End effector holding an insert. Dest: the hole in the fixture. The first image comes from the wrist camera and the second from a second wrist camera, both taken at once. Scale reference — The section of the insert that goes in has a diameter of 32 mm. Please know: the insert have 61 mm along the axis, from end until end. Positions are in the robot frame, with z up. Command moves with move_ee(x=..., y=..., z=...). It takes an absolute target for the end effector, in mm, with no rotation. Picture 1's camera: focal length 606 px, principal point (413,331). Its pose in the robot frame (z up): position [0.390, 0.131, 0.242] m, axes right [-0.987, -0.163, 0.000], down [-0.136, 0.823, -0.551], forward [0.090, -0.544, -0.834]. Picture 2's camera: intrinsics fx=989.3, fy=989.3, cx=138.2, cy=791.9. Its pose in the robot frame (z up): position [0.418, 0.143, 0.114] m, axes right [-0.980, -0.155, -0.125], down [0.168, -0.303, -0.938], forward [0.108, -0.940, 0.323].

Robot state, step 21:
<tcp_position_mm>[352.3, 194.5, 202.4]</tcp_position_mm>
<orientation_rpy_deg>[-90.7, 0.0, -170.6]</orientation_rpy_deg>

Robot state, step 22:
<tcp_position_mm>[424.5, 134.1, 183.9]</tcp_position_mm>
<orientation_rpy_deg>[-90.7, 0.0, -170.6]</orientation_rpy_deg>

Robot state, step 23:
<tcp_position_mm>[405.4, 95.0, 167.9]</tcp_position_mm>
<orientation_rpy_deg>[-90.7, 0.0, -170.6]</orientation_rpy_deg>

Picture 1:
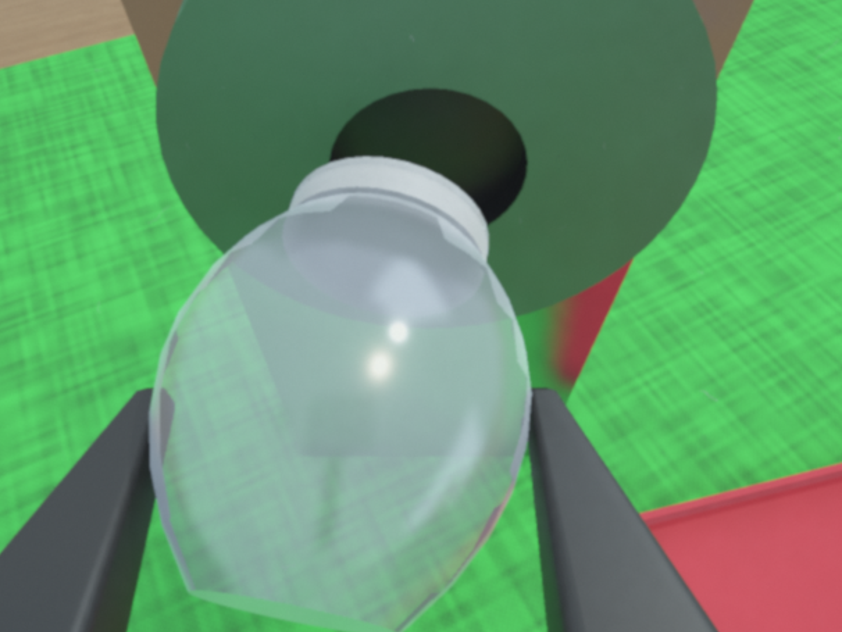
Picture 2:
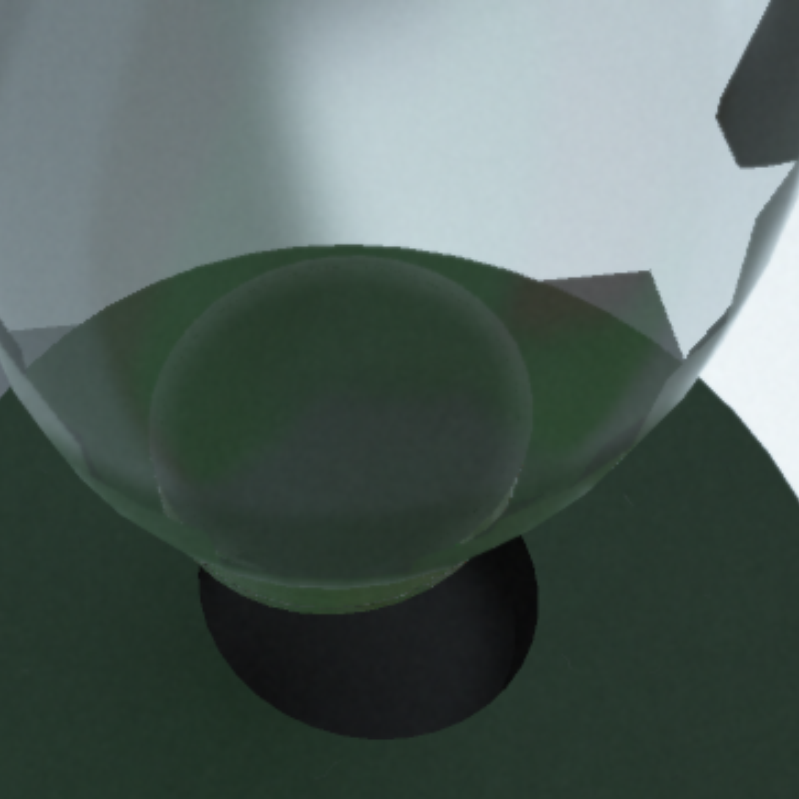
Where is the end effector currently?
[405.4, 95.0, 167.9]

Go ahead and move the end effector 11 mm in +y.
move_ee(x=405.4, y=106.0, z=167.9)

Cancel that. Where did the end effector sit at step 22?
[424.5, 134.1, 183.9]

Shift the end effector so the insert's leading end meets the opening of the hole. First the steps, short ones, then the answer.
Now at [405.4, 95.0, 167.9]
Move by [-3.6, -14.4, -3.9]
x: 405.4 - 3.6 = 401.8
y: 95.0 - 14.4 = 80.6
z: 167.9 - 3.9 = 164.0
Answer: move_ee(x=401.8, y=80.6, z=164.0)
